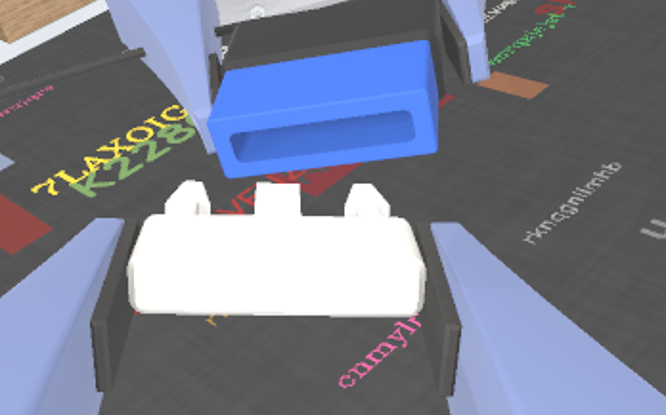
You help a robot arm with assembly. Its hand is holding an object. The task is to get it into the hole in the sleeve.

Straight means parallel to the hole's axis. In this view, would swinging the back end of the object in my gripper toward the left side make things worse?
No
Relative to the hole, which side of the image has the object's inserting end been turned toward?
Left
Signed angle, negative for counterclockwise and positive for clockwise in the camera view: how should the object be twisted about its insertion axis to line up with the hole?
-14°
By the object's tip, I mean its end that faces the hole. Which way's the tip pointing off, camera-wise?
Away from the camera.
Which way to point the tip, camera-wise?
Toward the camera.
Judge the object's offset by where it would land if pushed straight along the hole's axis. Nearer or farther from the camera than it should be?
nearer
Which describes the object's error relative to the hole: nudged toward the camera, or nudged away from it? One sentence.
It's nudged toward the camera.
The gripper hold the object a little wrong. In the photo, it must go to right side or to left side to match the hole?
Right side
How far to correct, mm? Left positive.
-5.5 mm
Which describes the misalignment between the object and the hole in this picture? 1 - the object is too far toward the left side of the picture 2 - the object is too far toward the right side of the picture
1
